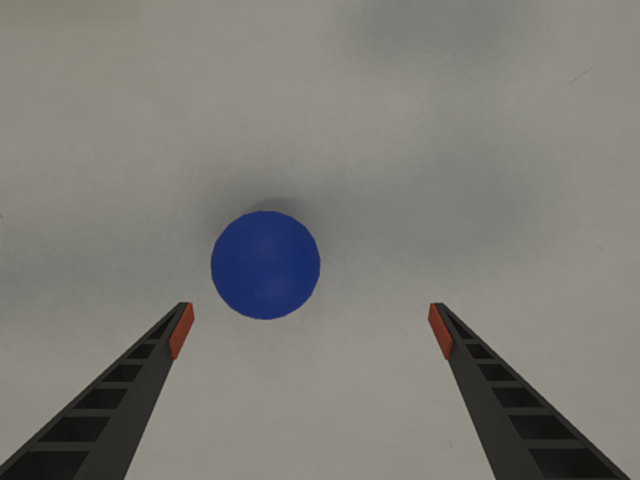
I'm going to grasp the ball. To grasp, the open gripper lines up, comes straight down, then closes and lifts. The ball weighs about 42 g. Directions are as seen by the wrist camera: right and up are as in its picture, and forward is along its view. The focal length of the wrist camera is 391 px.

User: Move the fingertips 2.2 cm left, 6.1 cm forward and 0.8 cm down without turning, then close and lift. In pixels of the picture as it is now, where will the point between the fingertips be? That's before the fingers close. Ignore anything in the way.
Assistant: (268, 304)

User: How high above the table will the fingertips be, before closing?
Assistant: 3.0 cm

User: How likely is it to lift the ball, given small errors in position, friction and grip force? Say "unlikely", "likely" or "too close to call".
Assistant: unlikely

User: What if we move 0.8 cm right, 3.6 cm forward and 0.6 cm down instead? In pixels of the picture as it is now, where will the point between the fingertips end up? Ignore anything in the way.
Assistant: (332, 310)

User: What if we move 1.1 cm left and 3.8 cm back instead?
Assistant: (259, 340)

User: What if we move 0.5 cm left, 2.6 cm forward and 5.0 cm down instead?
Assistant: (301, 426)

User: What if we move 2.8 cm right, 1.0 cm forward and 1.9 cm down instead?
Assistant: (391, 359)
